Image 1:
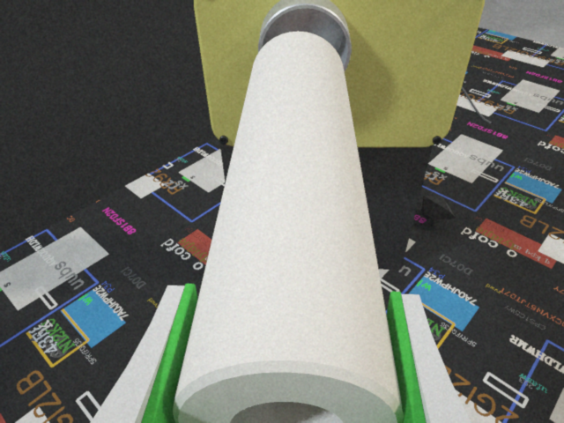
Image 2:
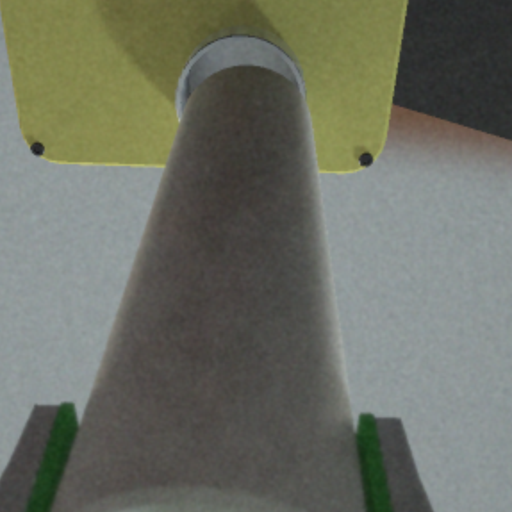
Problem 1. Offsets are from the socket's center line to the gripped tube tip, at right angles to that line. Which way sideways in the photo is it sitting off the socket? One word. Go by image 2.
right

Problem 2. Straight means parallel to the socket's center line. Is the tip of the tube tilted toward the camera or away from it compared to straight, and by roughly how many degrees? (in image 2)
Toward the camera, 2°

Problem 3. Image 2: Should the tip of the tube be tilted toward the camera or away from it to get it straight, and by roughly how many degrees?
Away from the camera, 2°

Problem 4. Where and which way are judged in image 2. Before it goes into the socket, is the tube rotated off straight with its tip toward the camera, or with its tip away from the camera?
It's rotated with its tip toward the camera.
